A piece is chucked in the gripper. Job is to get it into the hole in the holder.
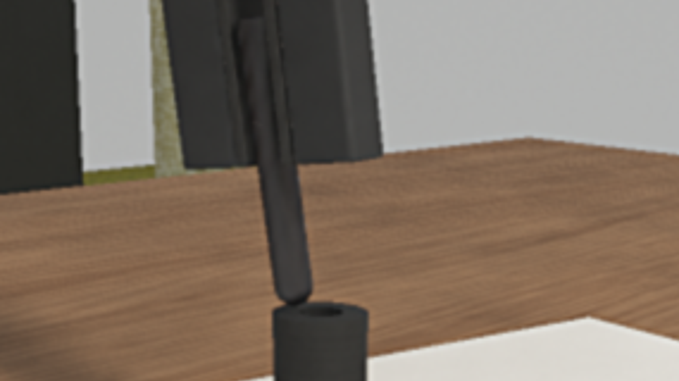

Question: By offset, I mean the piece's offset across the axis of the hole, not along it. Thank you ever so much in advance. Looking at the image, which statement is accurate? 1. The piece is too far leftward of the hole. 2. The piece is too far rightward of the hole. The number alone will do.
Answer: 1
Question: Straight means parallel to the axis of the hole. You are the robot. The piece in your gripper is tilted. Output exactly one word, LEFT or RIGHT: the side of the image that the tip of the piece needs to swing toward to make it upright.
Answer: LEFT
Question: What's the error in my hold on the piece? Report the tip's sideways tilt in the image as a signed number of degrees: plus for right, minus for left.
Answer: 7°
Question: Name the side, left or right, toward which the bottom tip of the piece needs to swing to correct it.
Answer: left
